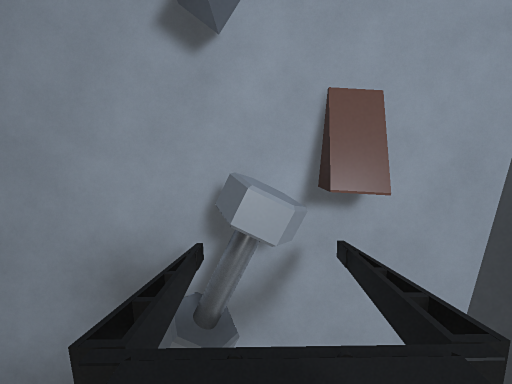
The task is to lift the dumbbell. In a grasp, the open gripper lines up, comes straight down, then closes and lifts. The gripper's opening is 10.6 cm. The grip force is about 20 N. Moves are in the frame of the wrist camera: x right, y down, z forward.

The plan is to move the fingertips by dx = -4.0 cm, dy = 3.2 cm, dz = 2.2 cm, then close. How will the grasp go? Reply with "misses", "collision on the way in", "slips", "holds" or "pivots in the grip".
slips
